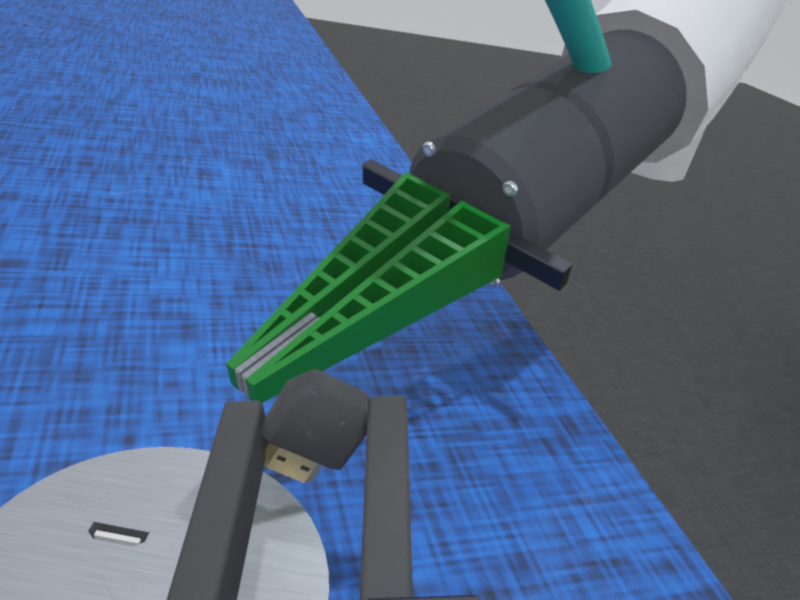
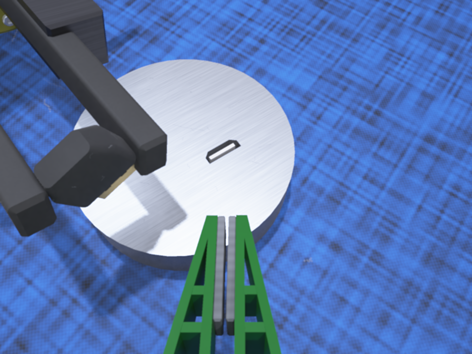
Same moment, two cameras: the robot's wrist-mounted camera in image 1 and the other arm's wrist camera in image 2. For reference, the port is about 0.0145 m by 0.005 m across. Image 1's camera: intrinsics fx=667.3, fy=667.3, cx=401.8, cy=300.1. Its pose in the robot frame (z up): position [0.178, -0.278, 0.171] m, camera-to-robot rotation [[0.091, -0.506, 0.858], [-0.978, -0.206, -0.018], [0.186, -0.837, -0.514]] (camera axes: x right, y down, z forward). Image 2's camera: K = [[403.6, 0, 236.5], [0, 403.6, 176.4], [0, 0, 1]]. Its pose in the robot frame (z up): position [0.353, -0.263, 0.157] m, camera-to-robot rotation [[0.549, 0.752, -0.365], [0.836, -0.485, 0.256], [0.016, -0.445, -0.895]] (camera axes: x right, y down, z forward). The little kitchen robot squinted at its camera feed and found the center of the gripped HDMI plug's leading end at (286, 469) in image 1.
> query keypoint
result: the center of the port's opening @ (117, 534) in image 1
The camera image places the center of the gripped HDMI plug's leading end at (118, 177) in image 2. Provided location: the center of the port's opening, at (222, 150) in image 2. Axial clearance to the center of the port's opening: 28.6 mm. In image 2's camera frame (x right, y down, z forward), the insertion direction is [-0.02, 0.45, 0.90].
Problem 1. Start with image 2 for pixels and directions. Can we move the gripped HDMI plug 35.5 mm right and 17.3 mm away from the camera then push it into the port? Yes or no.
No. Tilt the gripped HDMI plug's back end 17° right and 13° away from the camera, pivoting on its tip. Roll it 5° clockwise, as seen from its back end. Then make that move, and slide it straight in.
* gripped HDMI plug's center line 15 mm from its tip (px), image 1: (315, 425)
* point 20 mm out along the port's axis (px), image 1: (114, 479)
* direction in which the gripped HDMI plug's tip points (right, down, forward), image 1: [-0.52, 0.77, 0.38]
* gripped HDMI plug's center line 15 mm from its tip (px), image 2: (89, 168)
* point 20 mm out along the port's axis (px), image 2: (221, 120)
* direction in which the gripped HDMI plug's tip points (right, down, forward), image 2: [0.21, 0.16, 0.96]
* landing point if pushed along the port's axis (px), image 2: (138, 213)
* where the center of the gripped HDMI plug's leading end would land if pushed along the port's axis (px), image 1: (275, 546)
